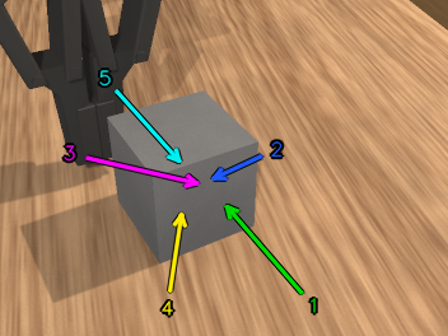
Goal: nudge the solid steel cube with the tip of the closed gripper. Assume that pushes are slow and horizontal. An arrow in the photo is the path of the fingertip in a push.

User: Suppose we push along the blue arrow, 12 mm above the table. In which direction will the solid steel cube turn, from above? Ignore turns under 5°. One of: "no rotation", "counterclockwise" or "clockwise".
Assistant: no rotation

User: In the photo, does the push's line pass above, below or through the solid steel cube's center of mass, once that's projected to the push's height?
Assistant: Through it

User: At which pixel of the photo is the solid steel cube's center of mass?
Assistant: [182, 173]

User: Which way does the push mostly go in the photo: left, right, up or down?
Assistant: left

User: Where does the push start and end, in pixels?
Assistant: From [260, 156] to [214, 178]
